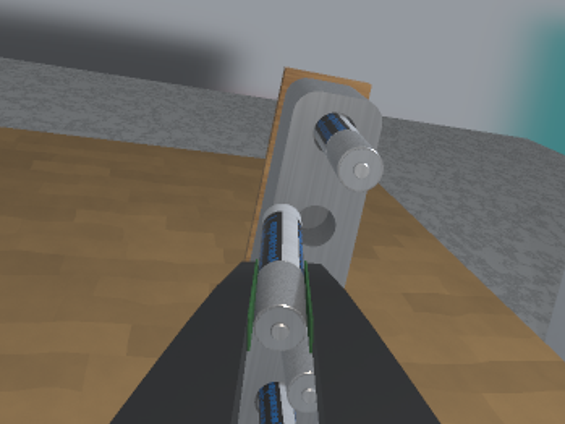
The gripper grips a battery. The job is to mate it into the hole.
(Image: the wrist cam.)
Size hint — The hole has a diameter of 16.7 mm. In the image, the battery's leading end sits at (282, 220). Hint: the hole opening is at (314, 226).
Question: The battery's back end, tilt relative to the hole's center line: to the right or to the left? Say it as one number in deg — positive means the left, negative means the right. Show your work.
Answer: Tip at (282, 220)
50 mm back along its center line: (280, 329)
If it were straight, that would be at (301, 313)
The difference has a component of 25.2 px to the left
At about 3.82 px/mm, that's 25.2 / 3.82 = 6.6 mm
Its back end leans asin(6.6 / 50) = 8° that way, so its tip points to the right
So: 8
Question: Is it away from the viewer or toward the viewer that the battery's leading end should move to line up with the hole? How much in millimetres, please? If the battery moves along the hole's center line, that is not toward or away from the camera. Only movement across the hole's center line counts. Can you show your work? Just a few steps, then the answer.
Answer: Tip at (282, 220), hole at (314, 226)
Gap along the axis ≈ 6.1 mm
Pushed straight in, it lands at (280, 212)
Its miss has a component of 22.6 px toward the viewer
Scale that way ≈ 2.46 px/mm
Offset = 22.6 / 2.46 = 9.2 mm
So: 9.2 mm away
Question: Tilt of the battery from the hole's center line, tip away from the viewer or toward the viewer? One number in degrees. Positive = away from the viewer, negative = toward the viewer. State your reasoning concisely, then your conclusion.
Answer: If it were straight, the battery would be seen about 28° from end-on
It's seen about 32° from end-on
Its back end leans 32 - 28 = 4° away from the viewer, so its tip points toward the viewer
So: -4
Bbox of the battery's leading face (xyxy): [262, 203, 301, 237]
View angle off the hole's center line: 29°
